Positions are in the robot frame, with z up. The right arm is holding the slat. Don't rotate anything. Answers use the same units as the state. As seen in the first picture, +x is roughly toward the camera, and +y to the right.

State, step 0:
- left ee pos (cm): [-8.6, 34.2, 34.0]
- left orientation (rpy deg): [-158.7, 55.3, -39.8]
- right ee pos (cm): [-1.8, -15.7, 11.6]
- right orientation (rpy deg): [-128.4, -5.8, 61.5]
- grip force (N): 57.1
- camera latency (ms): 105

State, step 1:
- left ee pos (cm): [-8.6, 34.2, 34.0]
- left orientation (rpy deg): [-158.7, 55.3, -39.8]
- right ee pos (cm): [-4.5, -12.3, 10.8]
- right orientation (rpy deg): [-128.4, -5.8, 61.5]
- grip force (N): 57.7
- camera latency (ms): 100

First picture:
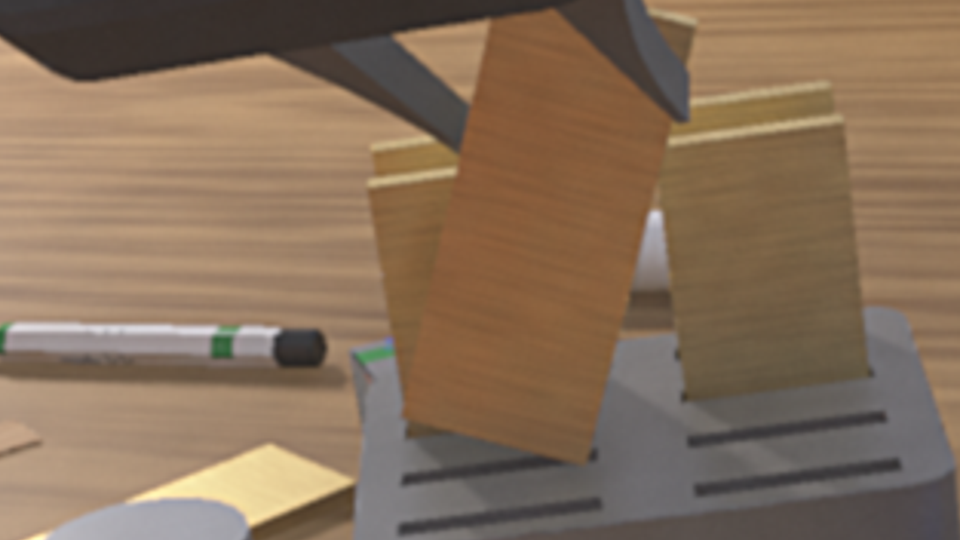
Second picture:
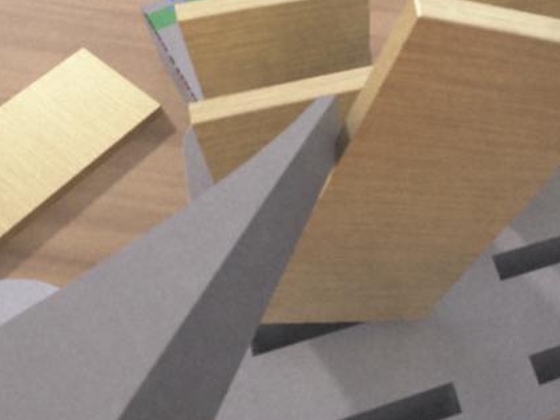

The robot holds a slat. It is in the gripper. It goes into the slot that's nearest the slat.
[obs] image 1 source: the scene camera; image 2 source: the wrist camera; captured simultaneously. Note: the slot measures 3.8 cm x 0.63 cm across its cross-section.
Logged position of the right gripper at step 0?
[-1.8, -15.7, 11.6]

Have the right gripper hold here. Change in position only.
[0.0, 0.0, 0.0]
